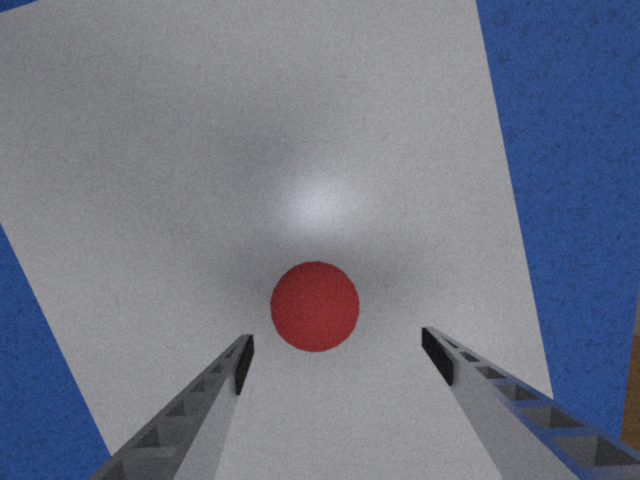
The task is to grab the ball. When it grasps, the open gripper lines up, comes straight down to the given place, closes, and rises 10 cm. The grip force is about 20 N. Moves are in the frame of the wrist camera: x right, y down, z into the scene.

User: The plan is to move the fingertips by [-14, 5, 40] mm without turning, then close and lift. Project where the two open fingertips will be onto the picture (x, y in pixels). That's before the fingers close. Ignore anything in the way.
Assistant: [244, 330] and [376, 325]

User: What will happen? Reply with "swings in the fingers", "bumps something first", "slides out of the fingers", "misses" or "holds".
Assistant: holds

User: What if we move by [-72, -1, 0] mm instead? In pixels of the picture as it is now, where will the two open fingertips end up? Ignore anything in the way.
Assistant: [100, 340] and [269, 333]

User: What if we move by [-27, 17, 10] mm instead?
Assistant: [203, 372] and [360, 365]

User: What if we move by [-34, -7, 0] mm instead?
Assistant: [180, 328] and [348, 322]

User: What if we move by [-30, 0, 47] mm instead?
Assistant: [220, 318] and [348, 313]

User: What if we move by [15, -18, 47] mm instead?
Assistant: [293, 290] and [421, 285]

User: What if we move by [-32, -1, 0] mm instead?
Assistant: [185, 341] and [352, 334]

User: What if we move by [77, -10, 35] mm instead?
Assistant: [399, 307] and [534, 302]
